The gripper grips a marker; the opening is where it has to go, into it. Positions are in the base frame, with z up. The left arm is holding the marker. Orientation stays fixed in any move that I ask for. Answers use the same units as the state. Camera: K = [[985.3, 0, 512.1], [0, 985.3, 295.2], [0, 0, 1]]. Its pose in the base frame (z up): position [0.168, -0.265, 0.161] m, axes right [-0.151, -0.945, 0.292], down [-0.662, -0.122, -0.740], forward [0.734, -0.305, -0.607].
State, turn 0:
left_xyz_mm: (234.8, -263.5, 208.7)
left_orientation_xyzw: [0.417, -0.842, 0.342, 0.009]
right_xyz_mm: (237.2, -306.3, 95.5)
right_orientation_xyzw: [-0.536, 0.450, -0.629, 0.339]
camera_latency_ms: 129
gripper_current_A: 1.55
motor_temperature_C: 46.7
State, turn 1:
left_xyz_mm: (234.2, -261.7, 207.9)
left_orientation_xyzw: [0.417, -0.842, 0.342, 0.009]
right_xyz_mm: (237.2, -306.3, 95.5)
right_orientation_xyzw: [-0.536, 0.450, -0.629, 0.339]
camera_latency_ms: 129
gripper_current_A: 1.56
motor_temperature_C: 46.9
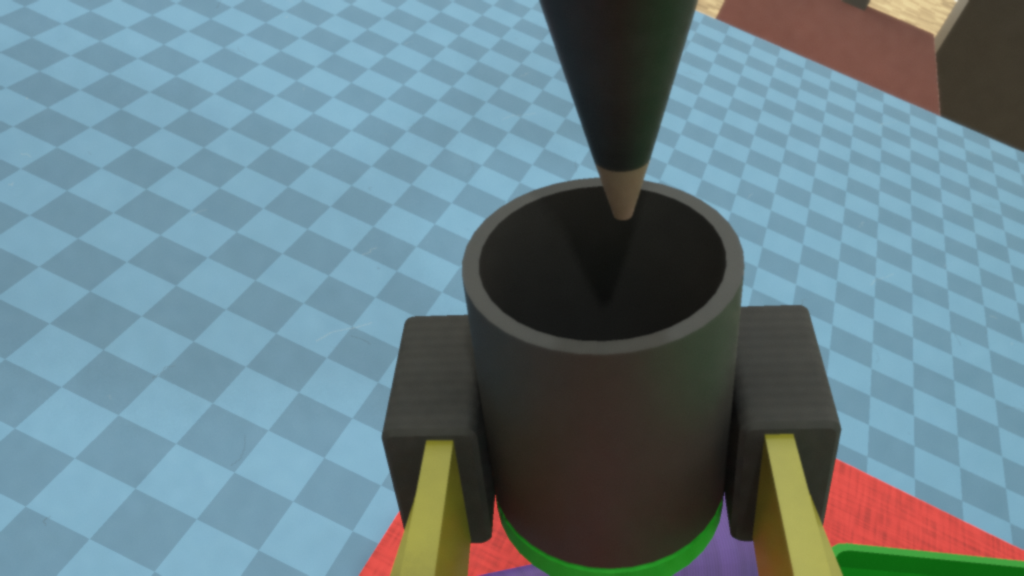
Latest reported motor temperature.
46.9 C

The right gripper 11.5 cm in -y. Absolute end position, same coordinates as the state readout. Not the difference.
(237.2, -421.3, 95.5)

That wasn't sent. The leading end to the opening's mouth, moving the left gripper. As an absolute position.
(231.2, -259.9, 205.5)
